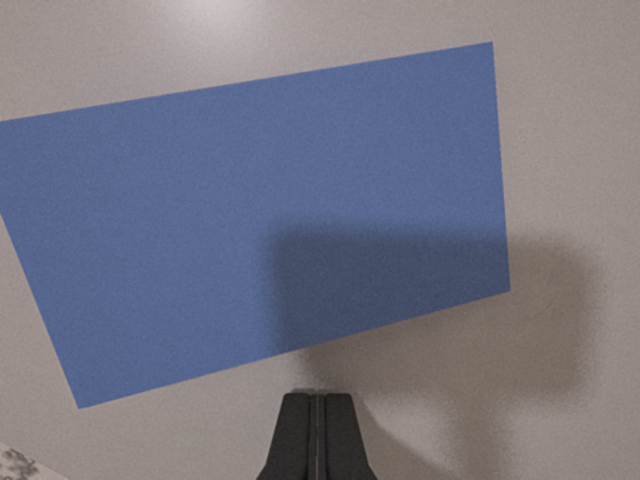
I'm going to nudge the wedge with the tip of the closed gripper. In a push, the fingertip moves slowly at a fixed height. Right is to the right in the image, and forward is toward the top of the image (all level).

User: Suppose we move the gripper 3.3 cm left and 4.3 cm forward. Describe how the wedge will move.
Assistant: It slides, and turns clockwise by about 25° (seen from above).
